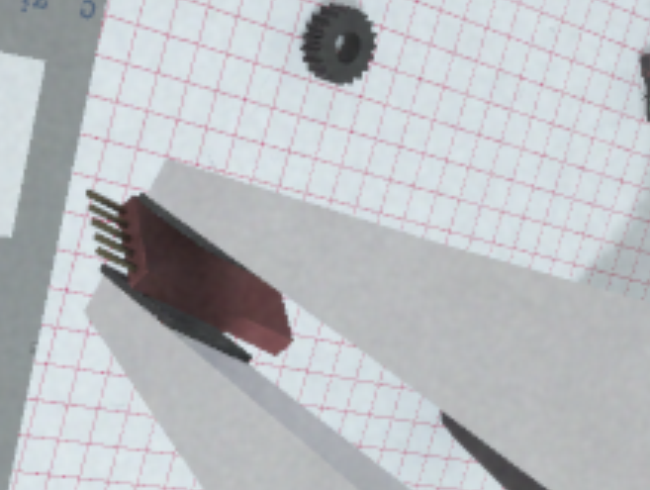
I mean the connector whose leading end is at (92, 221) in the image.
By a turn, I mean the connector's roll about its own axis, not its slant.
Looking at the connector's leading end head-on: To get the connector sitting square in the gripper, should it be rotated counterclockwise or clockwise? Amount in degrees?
counterclockwise, 29°

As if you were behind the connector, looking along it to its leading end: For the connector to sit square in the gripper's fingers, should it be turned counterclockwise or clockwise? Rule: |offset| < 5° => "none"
clockwise

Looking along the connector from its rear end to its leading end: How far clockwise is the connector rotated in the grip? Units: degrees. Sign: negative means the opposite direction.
-29

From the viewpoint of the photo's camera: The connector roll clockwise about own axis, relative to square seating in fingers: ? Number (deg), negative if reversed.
29
